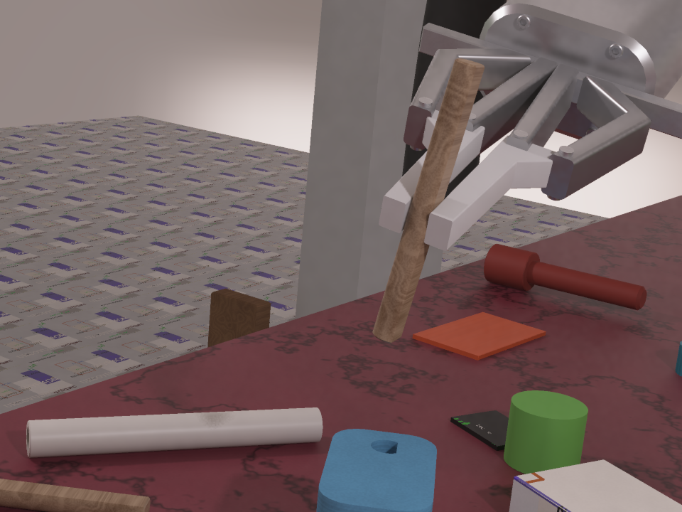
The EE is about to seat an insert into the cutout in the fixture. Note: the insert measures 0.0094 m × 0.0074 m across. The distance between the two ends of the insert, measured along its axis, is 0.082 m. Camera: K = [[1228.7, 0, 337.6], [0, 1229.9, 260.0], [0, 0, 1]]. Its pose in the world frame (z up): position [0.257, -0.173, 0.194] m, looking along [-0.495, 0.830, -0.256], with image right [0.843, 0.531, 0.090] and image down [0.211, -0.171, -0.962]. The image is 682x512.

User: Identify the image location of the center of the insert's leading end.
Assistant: x=387, y=337
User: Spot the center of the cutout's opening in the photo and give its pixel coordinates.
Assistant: x=387, y=446
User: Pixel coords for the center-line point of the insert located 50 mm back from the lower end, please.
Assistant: x=437, y=174
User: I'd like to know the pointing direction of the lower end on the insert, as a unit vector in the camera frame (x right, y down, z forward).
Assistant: [-0.27, 0.92, 0.29]
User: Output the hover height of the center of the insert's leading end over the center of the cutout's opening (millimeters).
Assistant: 37.3 mm
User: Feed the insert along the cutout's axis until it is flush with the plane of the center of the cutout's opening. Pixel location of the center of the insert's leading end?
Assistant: x=375, y=457
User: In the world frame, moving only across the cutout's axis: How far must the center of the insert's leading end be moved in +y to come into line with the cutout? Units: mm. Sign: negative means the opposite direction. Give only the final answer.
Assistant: 9.3
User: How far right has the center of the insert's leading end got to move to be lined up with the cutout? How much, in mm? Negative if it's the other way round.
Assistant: 3.3
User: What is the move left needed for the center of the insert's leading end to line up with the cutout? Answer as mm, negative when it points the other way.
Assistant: -3.3
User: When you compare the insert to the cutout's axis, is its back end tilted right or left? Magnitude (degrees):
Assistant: right, 10.4°
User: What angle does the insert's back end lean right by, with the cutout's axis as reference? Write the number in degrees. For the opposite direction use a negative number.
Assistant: 10.4
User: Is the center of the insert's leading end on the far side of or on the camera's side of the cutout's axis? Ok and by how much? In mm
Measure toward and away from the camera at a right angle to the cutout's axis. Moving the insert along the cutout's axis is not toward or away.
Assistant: camera's side, 8.8 mm
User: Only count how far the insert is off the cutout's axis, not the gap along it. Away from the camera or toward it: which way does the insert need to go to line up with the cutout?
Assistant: away
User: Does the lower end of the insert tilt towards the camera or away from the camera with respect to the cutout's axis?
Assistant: away
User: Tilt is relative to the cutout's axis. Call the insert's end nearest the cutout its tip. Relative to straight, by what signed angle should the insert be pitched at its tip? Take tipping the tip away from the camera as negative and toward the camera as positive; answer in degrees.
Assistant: +1.5°
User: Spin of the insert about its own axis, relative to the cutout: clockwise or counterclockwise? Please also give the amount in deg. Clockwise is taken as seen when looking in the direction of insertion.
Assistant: clockwise, 18.0°
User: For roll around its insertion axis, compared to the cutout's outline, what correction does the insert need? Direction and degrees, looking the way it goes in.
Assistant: Counterclockwise 18.0°
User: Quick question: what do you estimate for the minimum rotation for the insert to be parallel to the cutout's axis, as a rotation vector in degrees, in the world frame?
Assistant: [4, -10, 0]
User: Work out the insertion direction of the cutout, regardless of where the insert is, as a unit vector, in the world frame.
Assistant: [0.00, 0.00, -1.00]
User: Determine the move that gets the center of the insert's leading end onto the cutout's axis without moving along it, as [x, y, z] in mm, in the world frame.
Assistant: [-1.2, 9.3, 0.0]
